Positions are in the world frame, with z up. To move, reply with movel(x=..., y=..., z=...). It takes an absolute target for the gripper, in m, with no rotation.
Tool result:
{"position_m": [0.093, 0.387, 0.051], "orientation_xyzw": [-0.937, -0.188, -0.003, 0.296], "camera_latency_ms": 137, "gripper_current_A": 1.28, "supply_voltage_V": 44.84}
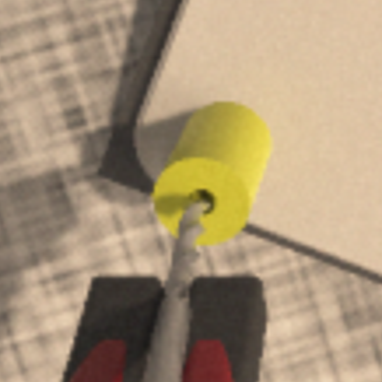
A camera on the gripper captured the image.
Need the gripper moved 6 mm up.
movel(x=0.093, y=0.387, z=0.057)
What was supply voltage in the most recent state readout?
44.84 V
